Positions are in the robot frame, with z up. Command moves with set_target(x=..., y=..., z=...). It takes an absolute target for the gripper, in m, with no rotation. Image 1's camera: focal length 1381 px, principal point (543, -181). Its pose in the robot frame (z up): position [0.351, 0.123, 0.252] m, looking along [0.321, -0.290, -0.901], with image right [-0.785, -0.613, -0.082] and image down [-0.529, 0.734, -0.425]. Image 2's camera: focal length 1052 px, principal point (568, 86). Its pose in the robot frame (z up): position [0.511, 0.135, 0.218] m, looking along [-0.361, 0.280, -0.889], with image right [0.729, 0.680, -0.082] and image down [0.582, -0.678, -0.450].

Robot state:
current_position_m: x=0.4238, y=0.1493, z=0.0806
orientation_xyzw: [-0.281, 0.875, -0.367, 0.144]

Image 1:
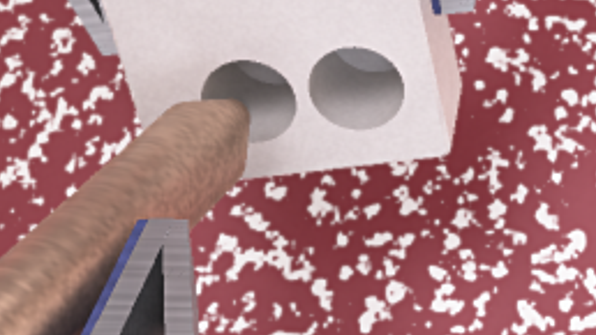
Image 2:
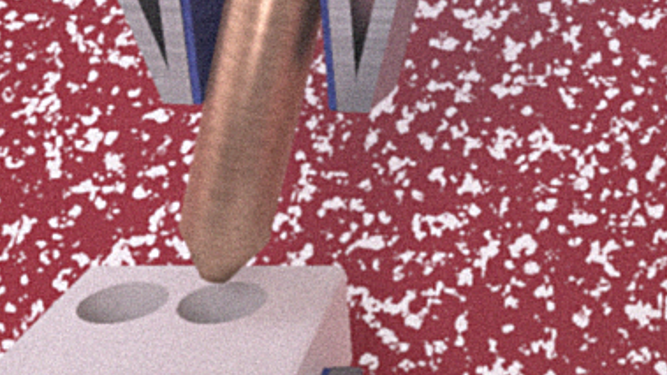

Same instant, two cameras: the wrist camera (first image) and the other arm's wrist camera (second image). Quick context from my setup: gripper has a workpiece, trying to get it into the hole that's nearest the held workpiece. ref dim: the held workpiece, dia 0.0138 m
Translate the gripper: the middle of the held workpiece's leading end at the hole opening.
set_target(x=0.4255, y=0.1468, z=0.0753)

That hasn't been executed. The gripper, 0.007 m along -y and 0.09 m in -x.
set_target(x=0.3338, y=0.1423, z=0.0806)
